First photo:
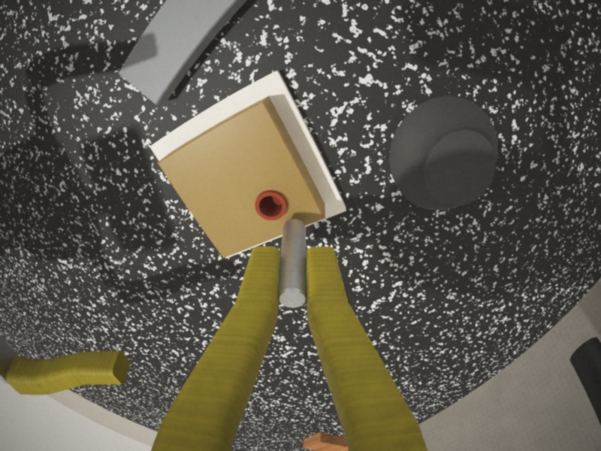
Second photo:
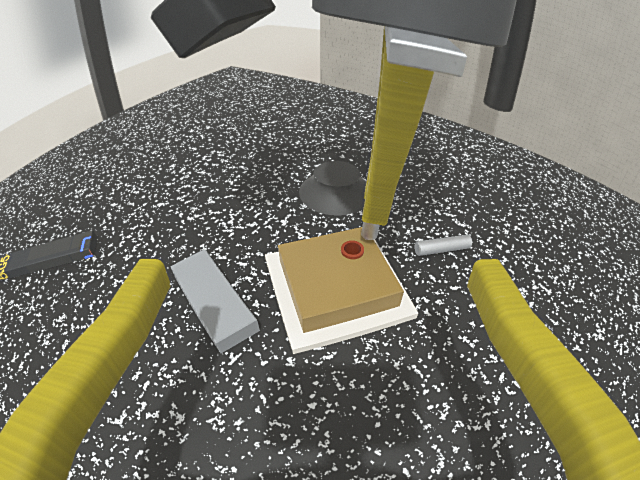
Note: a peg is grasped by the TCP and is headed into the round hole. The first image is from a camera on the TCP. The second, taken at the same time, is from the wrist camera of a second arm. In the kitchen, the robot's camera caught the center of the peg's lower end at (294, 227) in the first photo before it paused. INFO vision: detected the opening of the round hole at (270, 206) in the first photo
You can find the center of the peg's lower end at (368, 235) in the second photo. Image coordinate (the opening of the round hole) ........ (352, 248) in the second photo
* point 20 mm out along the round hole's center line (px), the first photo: (263, 234)
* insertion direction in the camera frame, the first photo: [0.04, -0.52, 0.85]
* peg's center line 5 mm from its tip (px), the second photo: (370, 228)
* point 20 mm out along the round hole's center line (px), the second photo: (355, 220)
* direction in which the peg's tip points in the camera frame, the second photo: [-0.08, 0.75, 0.66]
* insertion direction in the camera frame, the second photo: [-0.01, 0.73, 0.69]
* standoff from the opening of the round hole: 2 mm
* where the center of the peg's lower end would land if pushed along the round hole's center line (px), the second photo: (368, 238)
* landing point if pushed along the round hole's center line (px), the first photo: (294, 224)
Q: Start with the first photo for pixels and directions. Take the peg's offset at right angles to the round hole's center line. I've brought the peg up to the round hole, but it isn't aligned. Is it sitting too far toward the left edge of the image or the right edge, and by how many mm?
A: The right edge, 11 mm
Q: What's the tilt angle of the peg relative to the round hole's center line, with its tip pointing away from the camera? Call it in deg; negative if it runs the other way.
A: -3
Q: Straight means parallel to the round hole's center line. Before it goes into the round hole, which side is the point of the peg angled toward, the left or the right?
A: It's angled toward the left.
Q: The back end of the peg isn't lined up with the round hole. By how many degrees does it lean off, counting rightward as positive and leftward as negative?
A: +3°
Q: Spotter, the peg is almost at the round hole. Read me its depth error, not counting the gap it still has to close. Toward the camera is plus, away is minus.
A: -6 mm
